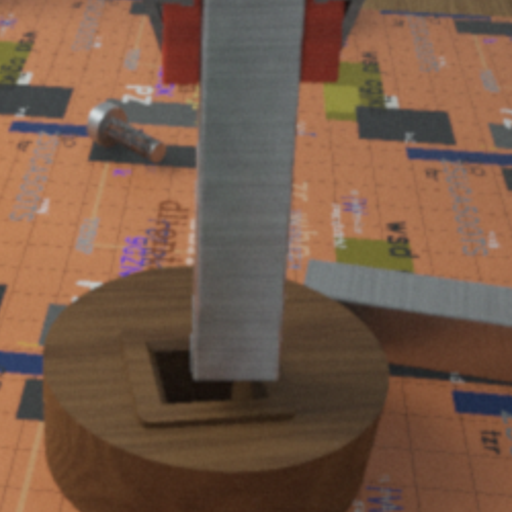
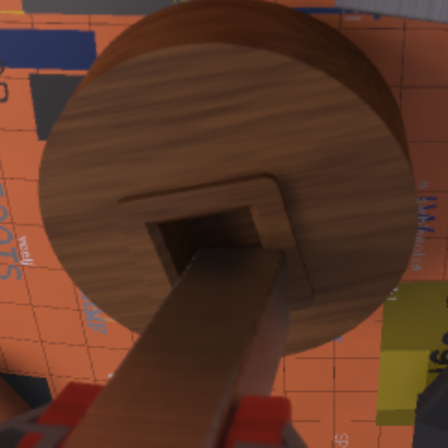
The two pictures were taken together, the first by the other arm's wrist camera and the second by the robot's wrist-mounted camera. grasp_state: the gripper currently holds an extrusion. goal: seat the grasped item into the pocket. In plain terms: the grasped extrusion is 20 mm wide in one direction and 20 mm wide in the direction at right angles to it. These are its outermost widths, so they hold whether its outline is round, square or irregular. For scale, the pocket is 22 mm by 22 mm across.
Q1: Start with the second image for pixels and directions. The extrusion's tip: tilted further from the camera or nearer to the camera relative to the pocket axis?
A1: further

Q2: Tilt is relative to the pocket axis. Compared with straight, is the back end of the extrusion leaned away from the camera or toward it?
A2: Toward the camera

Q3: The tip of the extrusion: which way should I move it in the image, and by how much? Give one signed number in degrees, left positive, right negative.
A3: 7°

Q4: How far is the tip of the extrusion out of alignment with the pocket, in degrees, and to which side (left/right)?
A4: 7 degrees, right

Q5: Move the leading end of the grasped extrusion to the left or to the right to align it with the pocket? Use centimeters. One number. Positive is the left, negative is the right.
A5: 0.74

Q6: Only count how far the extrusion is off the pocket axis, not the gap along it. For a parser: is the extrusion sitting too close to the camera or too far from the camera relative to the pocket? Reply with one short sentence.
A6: It is too far from the camera.

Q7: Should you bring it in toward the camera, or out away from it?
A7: In toward the camera

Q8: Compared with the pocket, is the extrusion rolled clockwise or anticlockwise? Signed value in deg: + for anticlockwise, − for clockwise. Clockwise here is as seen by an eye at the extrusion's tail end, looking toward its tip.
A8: -11

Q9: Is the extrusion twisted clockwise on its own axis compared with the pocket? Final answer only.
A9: yes
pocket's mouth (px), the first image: x=205, y=368
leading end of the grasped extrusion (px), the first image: x=233, y=366
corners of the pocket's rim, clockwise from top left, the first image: x=153, y=345, x=239, y=340, x=259, y=393, x=168, y=399
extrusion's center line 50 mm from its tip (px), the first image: x=244, y=141
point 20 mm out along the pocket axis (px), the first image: x=213, y=297
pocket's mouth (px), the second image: x=215, y=259
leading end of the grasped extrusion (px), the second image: x=244, y=289
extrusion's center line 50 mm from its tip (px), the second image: x=195, y=395
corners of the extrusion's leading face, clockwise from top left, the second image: x=197, y=247, x=286, y=248, x=290, y=330, x=204, y=327
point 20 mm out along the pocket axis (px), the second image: x=205, y=316
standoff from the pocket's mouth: 0.49 cm
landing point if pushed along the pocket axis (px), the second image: x=245, y=276
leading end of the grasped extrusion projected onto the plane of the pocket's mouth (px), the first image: x=231, y=382
